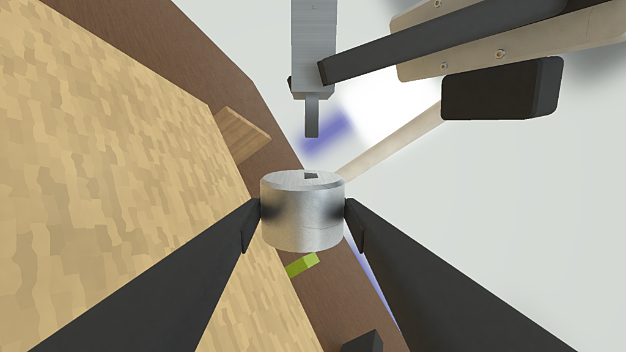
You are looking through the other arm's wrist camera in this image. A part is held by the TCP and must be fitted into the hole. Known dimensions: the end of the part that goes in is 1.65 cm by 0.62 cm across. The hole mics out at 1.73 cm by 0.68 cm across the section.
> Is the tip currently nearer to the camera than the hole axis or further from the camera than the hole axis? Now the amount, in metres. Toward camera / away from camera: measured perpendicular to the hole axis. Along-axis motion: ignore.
Can't tell exactly from this view: somewhere between 0.0050 m nearer and 0.0060 m further. I'd look again from closer, or from another side.
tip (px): (311,137)
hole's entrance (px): (311,175)
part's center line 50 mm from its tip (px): (312,25)
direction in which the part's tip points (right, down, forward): [0.00, 0.98, 0.20]
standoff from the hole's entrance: 0.0193 m
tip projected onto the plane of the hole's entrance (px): (310,175)
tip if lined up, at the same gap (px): (311,137)
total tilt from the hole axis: 0.3 deg
